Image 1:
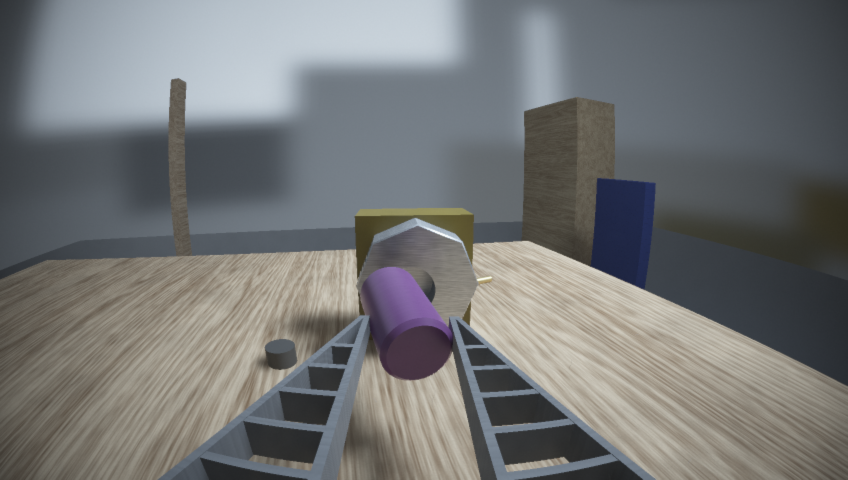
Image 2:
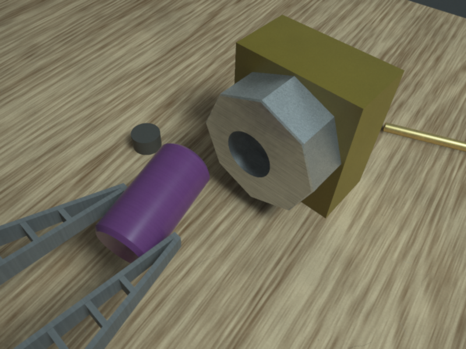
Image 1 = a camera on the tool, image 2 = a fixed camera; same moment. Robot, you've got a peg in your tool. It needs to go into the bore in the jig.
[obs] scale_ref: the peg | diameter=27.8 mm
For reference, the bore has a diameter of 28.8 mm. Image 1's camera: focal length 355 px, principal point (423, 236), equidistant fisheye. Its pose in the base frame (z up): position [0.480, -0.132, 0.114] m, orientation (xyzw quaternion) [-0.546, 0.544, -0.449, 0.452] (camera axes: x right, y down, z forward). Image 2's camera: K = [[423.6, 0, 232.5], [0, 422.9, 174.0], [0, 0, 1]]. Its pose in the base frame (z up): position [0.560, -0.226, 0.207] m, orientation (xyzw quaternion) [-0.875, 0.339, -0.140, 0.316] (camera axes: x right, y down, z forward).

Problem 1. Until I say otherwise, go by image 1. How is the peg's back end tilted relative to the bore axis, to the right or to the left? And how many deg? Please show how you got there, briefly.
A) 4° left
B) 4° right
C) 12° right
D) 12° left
Tip at (388, 292)
50 mm back along its center line: (417, 350)
If it were straight, that would be at (387, 340)
The difference has a component of 29.3 px to the right
At about 2.83 px/mm, that's 29.3 / 2.83 = 10.4 mm
Its back end leans asin(10.4 / 50) = 12° that way, so its tip points to the left
Final answer: C

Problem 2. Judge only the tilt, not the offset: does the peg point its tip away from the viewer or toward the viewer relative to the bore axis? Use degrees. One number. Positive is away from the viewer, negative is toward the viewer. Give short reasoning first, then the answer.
Tip at (388, 292)
50 mm back along its center line: (417, 350)
If it were straight, that would be at (387, 340)
The difference has a component of 14.5 px away from the viewer
At about 2.45 px/mm, that's 14.5 / 2.45 = 5.9 mm
Its back end leans asin(5.9 / 50) = 7° that way, so its tip points toward the viewer
Final answer: -7

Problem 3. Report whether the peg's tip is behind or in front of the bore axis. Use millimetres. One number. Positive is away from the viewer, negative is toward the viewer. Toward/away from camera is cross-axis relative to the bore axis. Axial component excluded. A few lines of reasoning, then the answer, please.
Image 1: tip at (388, 292), bore at (410, 290)
Image 2: tip at (186, 161), bore at (248, 154)
Let g be the gap along the axis, d the offset away from image 1's camera, and s the offset to the right in image 1
s ≈ -11.8 mm
In image 1 it looks -1.0 mm out along the axis: 0.34 g + 0.94 d + 0.08 s = -1.0
In image 2 it looks 24.8 mm out along the axis: 0.84 g + 0.46 d - 0.29 s = 24.8
Solving: g = 31.8 mm, d = -11.6 mm
Final answer: -11.6
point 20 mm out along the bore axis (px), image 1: (412, 303)
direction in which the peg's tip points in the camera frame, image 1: [-0.30, -0.28, 0.91]
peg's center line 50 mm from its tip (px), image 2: (122, 245)
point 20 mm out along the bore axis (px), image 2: (222, 176)
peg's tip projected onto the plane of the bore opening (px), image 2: (231, 128)
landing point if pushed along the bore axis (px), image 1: (388, 273)

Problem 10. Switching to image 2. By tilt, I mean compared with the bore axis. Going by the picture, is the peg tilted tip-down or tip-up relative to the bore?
tip-up

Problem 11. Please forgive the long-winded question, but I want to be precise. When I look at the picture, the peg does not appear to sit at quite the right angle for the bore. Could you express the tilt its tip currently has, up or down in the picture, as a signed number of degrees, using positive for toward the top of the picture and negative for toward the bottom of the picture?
+14°
